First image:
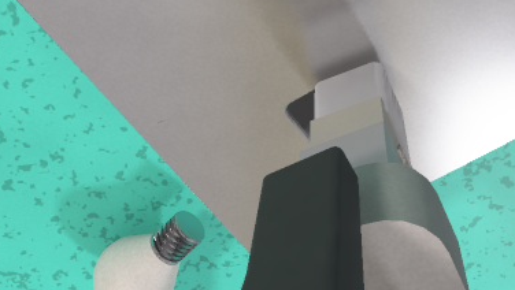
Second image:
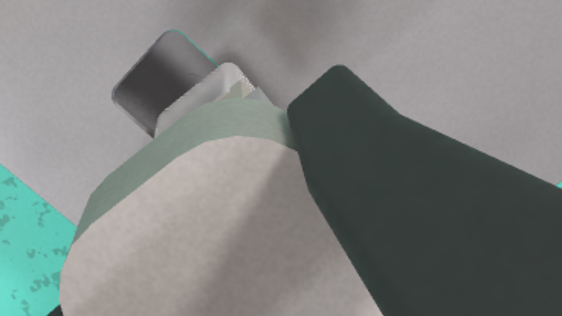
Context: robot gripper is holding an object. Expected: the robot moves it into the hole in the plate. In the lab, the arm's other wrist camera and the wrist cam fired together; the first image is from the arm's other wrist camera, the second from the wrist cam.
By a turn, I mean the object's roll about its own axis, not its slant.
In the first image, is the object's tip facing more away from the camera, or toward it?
Away
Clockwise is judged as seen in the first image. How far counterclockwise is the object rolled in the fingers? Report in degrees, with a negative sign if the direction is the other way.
-3.5
